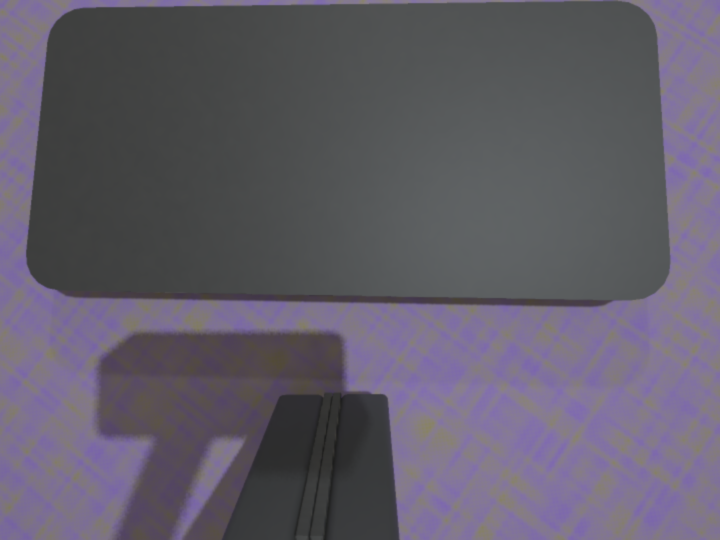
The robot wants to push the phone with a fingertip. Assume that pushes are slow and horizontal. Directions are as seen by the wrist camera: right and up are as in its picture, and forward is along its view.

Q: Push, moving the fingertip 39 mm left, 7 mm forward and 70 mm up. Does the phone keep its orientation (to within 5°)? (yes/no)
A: no

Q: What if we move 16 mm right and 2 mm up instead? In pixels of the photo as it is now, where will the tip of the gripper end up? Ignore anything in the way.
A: [398, 425]
